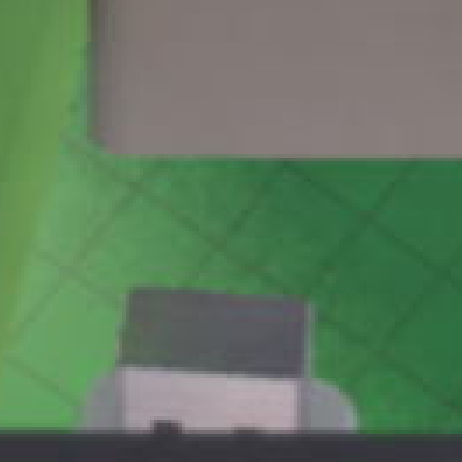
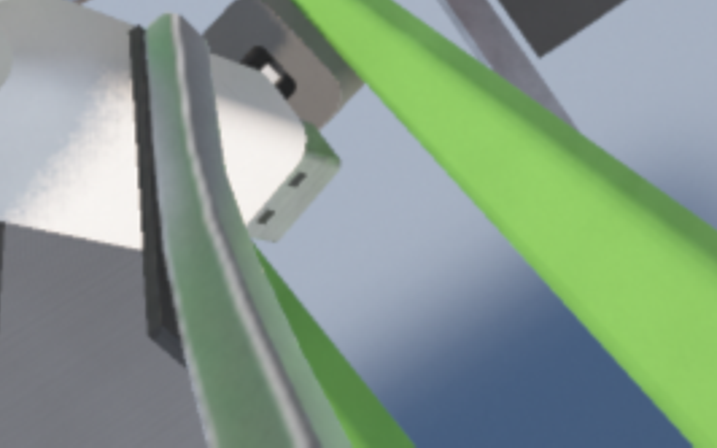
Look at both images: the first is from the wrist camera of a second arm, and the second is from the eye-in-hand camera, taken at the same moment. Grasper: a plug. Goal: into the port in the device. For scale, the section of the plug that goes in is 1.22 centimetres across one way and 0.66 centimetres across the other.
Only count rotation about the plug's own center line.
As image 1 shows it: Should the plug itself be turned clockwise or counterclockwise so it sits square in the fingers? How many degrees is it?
12.7 degrees counterclockwise
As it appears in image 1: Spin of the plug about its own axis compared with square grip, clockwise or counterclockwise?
clockwise
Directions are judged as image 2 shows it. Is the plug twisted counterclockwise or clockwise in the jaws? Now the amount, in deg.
12.7 degrees counterclockwise
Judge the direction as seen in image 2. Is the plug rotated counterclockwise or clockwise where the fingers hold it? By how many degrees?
12.7 degrees counterclockwise
